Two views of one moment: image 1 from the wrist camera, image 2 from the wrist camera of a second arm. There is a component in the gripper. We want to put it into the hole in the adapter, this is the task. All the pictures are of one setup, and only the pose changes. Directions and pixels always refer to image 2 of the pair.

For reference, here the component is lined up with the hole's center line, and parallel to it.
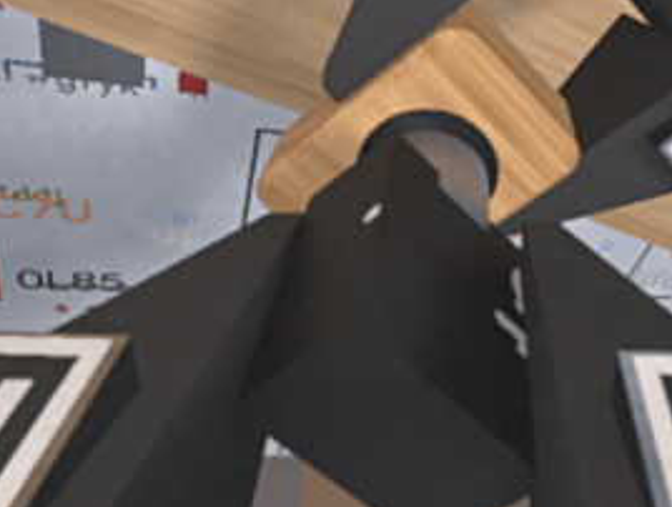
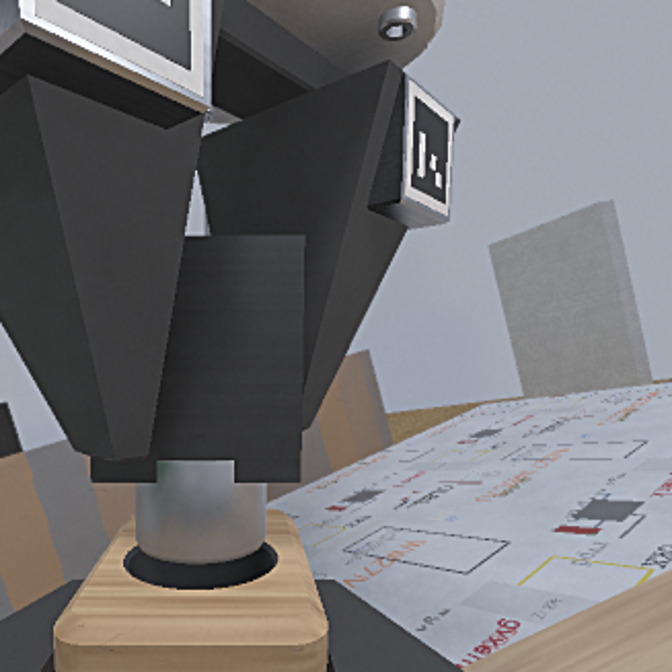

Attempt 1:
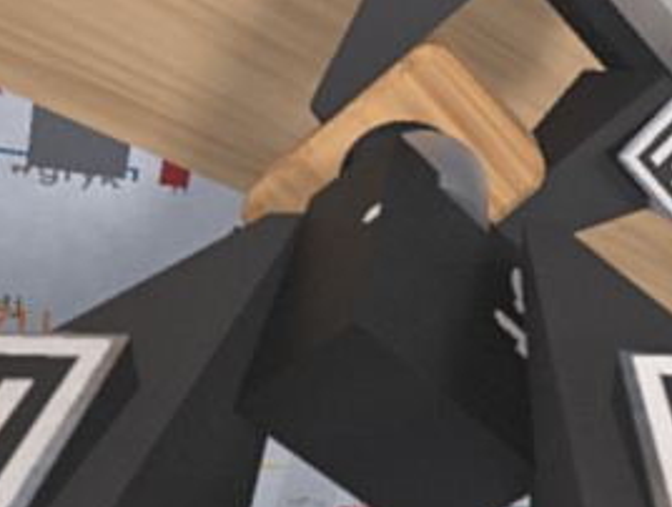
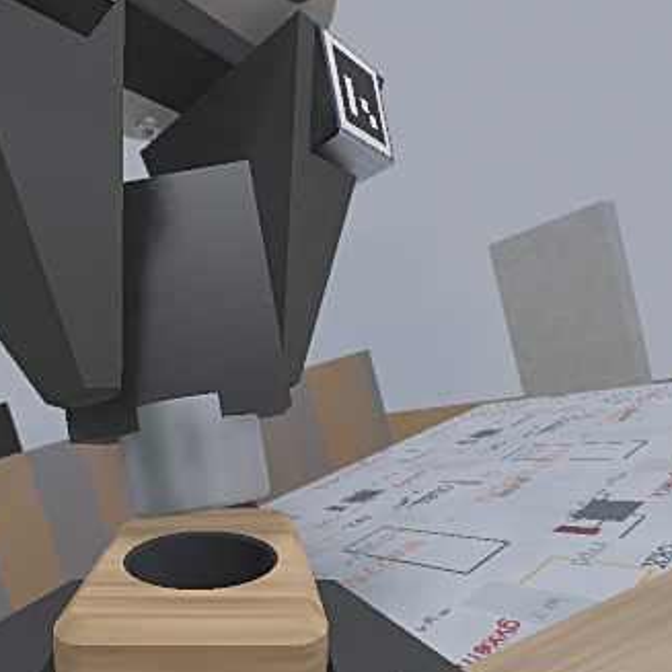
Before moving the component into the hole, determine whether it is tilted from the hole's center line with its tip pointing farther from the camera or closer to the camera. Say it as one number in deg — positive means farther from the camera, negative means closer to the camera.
-12

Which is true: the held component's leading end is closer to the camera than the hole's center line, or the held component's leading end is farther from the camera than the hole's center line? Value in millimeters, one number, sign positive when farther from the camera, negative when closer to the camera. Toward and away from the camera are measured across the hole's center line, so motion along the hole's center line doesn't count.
-6.1

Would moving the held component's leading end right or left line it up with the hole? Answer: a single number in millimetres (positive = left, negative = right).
0.1

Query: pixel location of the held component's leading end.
(201, 505)

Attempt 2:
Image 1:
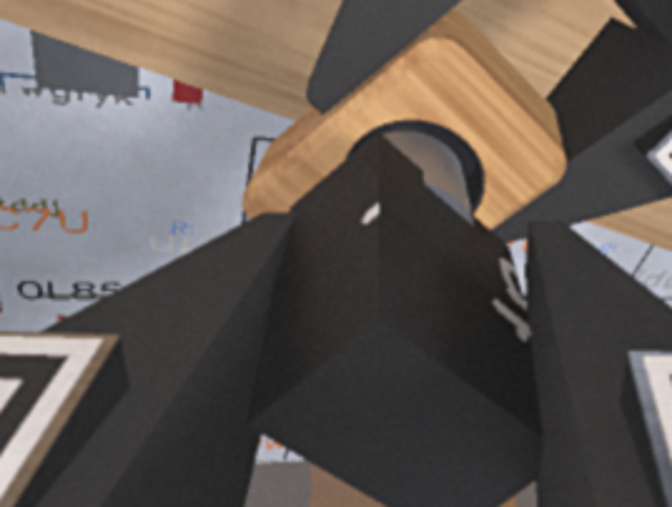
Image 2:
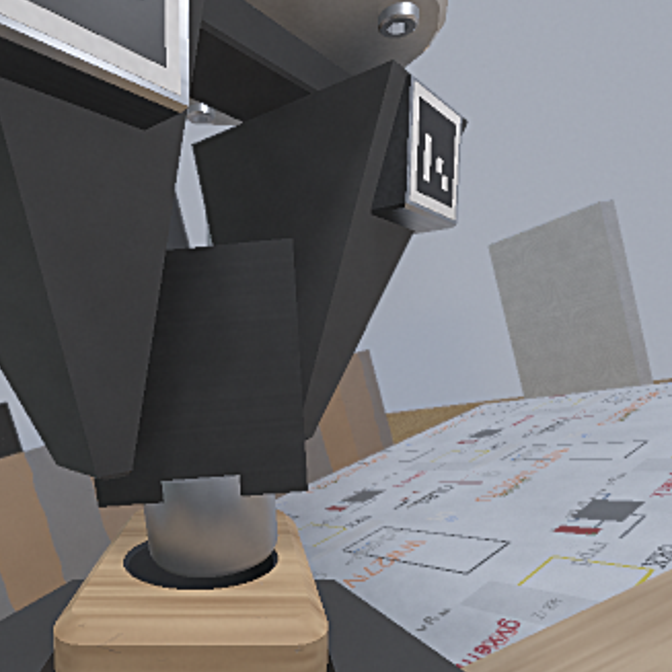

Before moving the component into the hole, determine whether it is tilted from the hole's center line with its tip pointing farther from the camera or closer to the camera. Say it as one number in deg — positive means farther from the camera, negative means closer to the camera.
6

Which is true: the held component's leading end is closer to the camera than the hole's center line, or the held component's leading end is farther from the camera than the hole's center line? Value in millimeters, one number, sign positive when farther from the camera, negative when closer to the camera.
0.4

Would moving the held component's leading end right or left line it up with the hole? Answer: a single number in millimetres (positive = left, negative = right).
2.0

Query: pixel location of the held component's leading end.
(214, 545)

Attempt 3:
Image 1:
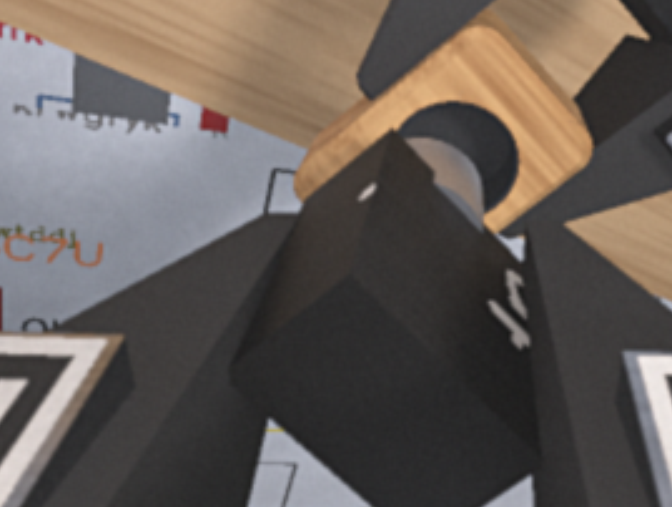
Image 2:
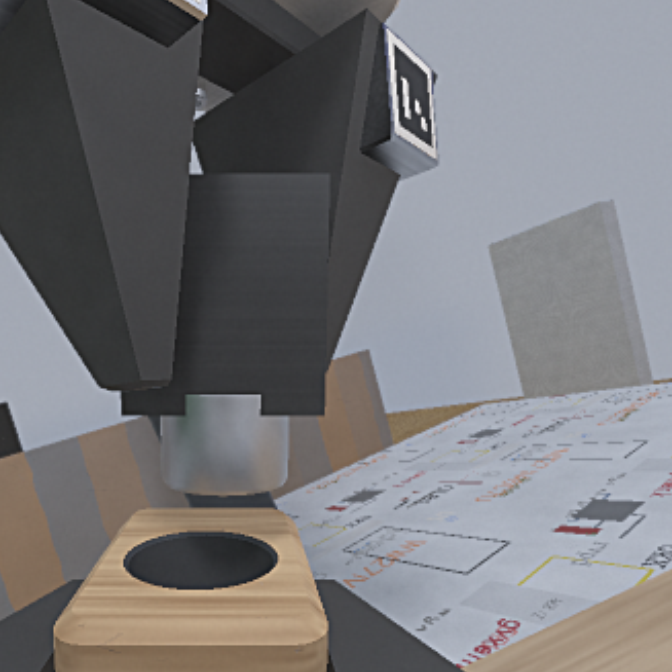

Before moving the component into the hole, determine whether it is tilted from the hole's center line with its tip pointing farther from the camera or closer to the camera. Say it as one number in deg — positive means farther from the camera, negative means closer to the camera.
0

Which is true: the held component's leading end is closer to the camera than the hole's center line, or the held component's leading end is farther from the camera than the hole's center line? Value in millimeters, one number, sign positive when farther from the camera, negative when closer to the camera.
3.1

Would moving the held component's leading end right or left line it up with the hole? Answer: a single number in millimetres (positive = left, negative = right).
3.7

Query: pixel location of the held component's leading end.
(225, 480)
